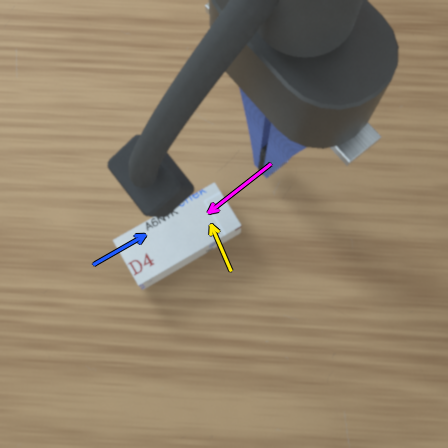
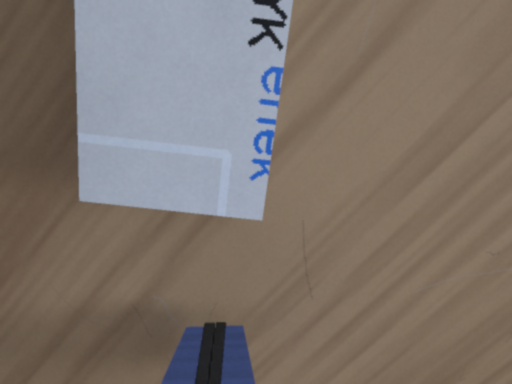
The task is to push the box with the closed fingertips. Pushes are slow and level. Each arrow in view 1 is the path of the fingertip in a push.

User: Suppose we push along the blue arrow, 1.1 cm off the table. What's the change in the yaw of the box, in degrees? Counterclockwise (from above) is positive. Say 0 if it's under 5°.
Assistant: -6
